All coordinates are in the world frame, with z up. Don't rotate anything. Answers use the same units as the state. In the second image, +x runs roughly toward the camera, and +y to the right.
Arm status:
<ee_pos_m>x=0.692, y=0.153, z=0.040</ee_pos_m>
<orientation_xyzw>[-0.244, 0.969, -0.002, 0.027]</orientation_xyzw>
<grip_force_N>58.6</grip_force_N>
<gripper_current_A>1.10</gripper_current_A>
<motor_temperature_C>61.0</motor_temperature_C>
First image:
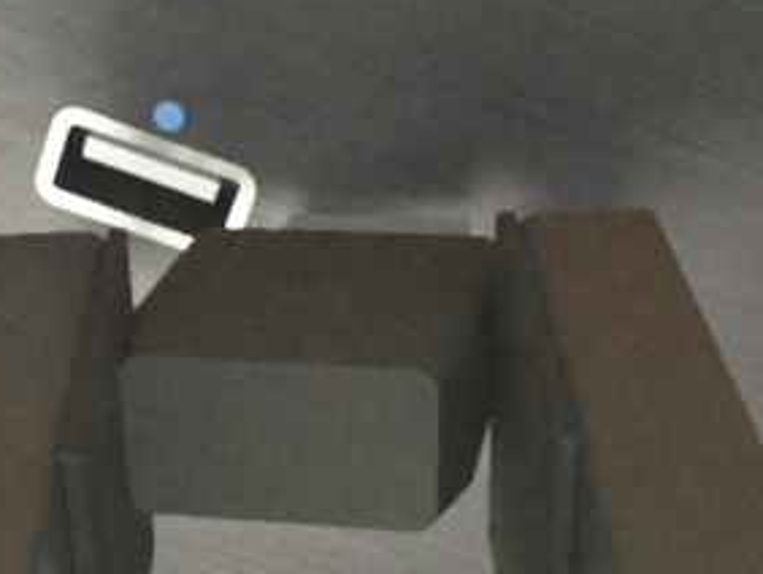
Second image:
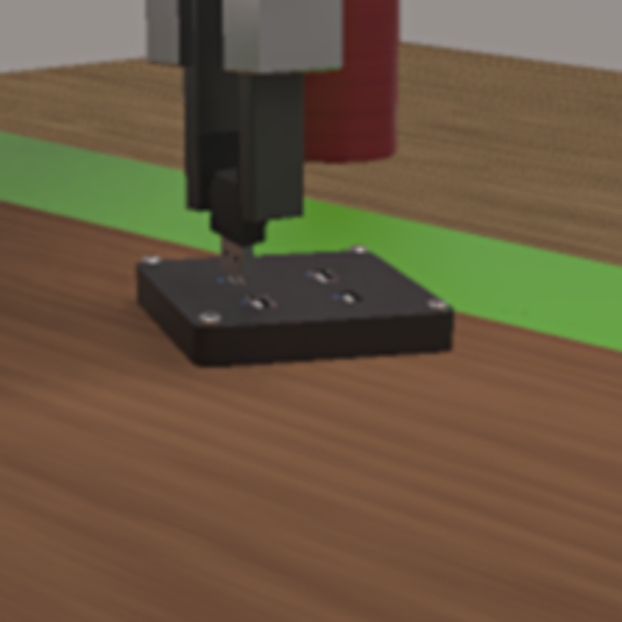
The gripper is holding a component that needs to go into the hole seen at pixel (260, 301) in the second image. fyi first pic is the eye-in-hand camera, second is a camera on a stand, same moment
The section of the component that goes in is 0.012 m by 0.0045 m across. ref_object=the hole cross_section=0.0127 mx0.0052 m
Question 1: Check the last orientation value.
[-0.244, 0.969, -0.002, 0.027]
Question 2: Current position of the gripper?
x=0.692, y=0.153, z=0.040
